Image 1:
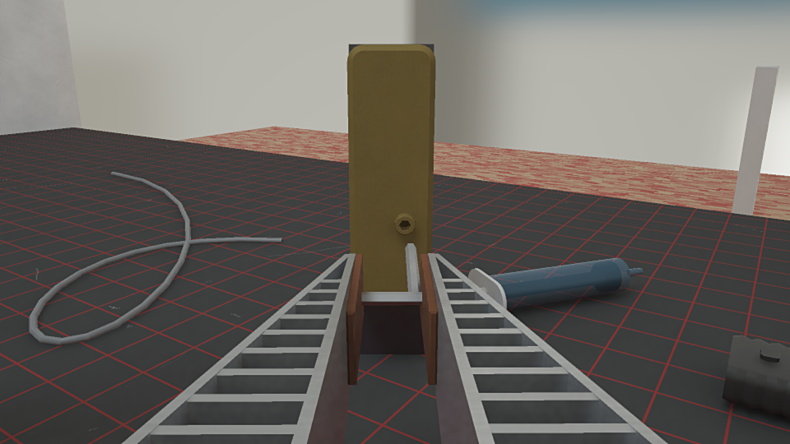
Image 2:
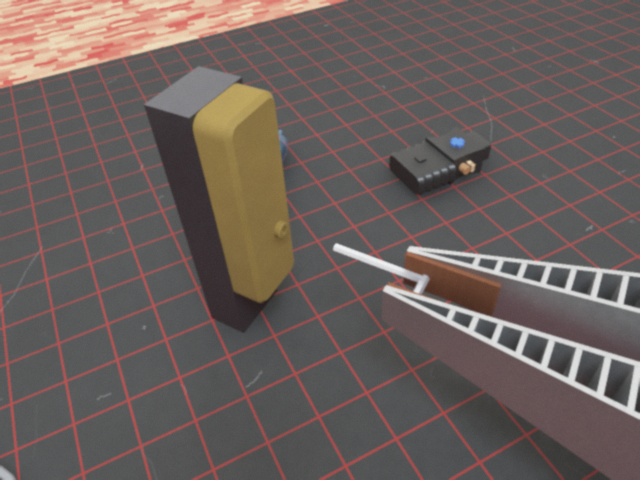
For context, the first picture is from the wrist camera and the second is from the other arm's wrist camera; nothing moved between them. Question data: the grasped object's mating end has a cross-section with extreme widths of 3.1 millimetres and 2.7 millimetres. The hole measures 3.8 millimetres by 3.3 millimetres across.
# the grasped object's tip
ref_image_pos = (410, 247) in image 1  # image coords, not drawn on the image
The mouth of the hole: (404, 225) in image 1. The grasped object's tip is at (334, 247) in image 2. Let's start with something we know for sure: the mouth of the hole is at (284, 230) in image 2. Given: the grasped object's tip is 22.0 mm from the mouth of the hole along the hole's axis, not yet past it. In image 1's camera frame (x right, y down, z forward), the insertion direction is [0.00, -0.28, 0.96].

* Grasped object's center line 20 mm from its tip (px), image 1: (412, 273)
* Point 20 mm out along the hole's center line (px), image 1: (406, 244)
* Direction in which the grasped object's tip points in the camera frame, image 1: [0.00, -0.29, 0.96]
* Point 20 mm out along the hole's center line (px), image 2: (328, 247)
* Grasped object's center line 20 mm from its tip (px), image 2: (383, 265)
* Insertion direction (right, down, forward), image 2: [-0.87, -0.32, 0.38]
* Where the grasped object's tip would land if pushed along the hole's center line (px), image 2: (285, 229)
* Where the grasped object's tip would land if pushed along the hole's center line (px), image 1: (408, 226)
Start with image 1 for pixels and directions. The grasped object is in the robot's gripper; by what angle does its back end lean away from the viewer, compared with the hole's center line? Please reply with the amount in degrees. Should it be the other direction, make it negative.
+1
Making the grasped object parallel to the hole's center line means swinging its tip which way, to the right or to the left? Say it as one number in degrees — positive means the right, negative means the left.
0
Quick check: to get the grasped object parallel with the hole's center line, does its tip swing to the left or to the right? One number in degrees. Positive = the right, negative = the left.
0
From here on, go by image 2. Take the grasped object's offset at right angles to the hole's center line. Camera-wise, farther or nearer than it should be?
Farther
